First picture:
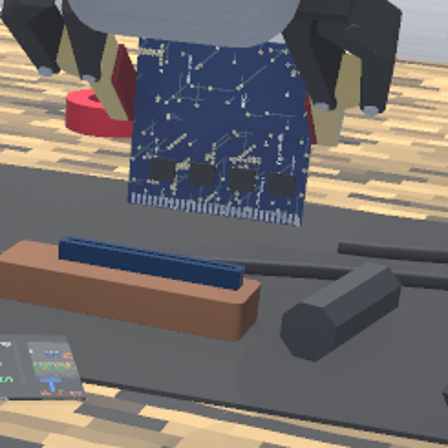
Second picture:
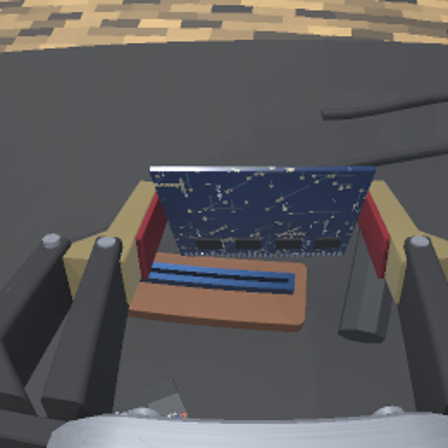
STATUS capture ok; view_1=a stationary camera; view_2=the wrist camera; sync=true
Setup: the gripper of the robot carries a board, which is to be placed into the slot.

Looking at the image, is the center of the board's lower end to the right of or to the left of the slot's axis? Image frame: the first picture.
right
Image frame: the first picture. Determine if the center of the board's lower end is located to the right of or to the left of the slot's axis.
right
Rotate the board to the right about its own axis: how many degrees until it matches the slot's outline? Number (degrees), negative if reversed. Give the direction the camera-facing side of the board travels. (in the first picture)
-4
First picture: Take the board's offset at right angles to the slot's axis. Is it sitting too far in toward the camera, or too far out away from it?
Too far in toward the camera
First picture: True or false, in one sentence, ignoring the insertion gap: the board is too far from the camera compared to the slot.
False, it is not too far from the camera.
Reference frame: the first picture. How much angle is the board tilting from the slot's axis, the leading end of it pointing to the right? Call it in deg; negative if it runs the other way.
0
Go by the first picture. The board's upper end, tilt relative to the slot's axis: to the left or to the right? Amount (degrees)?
0 deg
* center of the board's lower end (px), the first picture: (213, 214)
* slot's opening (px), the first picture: (150, 253)
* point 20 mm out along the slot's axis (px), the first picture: (155, 198)
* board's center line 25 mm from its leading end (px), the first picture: (219, 143)
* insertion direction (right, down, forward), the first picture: [-0.04, 0.91, 0.42]
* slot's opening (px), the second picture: (212, 275)
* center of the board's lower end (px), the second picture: (262, 255)
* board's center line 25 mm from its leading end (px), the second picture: (262, 227)
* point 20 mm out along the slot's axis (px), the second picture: (207, 257)
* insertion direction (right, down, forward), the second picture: [0.00, 0.58, 0.82]
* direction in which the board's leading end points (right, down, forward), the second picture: [0.01, 0.58, 0.81]
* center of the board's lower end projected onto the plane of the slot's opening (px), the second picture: (262, 270)
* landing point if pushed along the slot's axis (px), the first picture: (208, 259)
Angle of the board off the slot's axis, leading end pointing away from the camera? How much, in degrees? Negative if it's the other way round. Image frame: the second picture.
0
